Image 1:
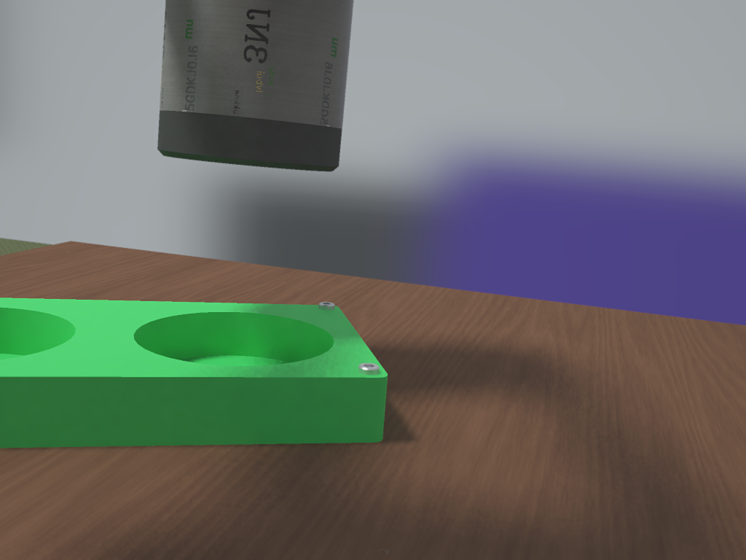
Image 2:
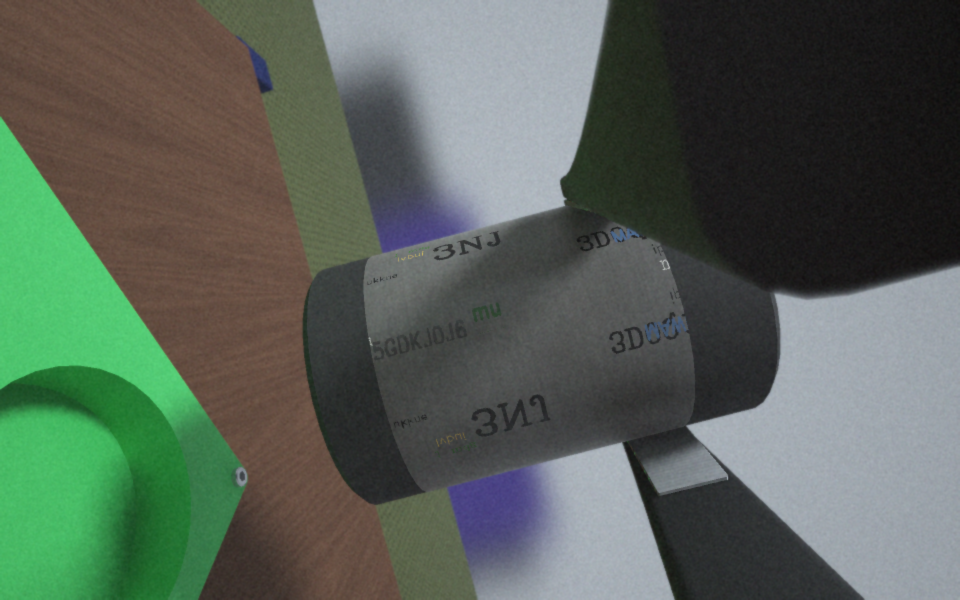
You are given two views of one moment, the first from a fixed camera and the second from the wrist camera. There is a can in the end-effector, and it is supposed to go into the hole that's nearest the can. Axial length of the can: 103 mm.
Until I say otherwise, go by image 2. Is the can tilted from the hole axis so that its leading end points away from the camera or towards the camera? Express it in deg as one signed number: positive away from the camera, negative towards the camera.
-3
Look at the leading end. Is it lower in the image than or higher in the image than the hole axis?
Higher
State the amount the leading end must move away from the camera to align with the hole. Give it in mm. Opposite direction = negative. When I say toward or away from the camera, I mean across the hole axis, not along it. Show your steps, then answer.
Image 2: leading end at [350, 384], hole at [92, 507]
Image 1: leading end at [249, 163], hole at [235, 335]
Let g be the gap along the axis, d the offset away from image 2's camera, and s the offset downward in image 2
s ≈ -13.3 mm
In image 2 it looks 58.2 mm out along the axis: 0.74 g + 0.68 d + 0.04 s = 58.2
In image 1 it looks 62.5 mm out along the axis: 0.96 g + 0.23 d - 0.14 s = 62.5
Solving: g = 57.5 mm, d = 23.9 mm
Answer: -23.9
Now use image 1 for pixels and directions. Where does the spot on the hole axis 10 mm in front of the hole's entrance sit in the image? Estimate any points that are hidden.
[237, 307]
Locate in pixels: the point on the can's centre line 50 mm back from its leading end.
[259, 20]
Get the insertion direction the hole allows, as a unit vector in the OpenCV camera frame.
[-0.07, 0.98, 0.20]
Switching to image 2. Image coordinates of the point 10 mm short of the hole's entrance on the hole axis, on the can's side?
[132, 496]
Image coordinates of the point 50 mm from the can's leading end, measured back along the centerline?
[526, 339]
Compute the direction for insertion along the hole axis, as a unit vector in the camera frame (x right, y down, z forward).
[-0.96, 0.26, 0.06]
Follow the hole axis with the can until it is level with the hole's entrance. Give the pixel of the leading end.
[159, 435]
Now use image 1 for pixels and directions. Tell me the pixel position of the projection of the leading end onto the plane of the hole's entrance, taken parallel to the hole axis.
[242, 315]
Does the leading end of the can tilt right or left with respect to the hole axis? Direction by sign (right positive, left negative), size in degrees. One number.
-2
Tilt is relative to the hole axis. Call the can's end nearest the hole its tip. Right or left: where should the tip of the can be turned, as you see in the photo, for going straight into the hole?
right
